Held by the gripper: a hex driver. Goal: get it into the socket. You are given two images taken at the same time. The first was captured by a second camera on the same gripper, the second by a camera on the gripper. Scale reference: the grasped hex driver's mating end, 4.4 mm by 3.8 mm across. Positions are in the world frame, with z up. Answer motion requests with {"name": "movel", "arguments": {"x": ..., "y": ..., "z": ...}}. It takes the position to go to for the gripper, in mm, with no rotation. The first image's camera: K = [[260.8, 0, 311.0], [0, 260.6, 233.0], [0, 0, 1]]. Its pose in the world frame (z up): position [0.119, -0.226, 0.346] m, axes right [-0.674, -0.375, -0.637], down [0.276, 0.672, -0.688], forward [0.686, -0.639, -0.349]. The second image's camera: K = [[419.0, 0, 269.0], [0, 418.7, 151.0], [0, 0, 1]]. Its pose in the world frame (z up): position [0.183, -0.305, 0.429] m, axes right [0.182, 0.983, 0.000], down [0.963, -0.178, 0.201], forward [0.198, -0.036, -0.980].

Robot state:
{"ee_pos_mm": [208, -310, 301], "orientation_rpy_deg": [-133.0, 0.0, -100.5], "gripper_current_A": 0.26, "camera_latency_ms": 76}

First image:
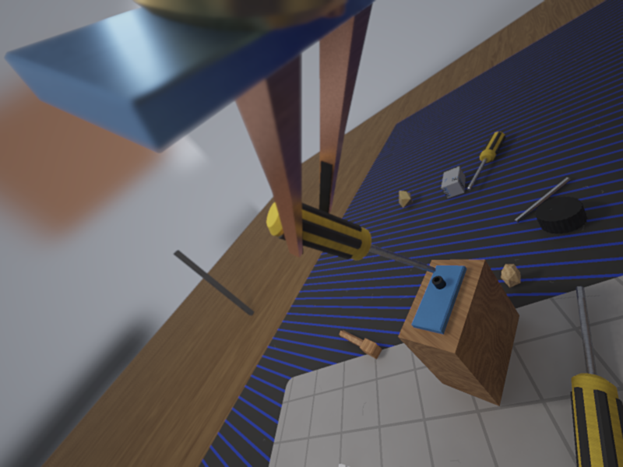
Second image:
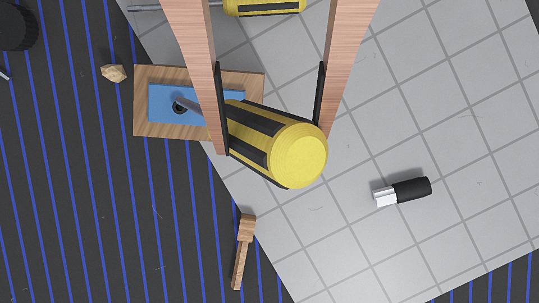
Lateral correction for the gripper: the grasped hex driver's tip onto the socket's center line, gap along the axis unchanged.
{"name": "movel", "arguments": {"x": 213, "y": -314, "z": 301}}
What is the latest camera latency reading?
76 ms
